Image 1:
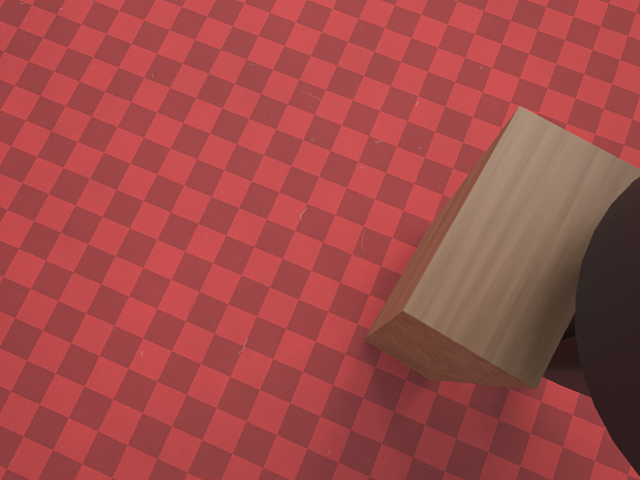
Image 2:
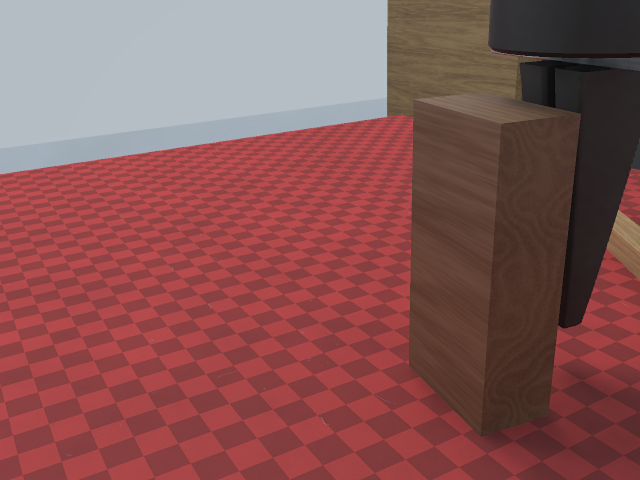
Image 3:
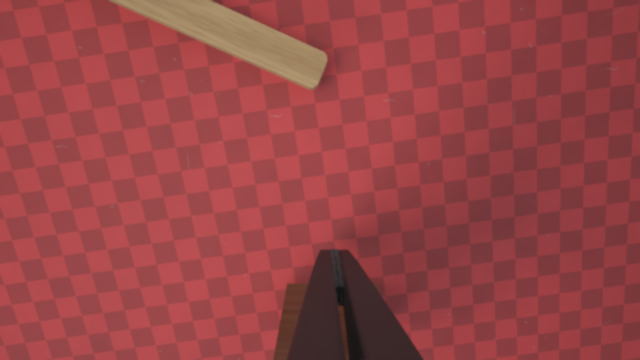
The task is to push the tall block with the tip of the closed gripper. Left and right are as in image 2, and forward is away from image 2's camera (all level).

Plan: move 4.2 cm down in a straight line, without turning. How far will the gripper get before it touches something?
About 1.9 cm
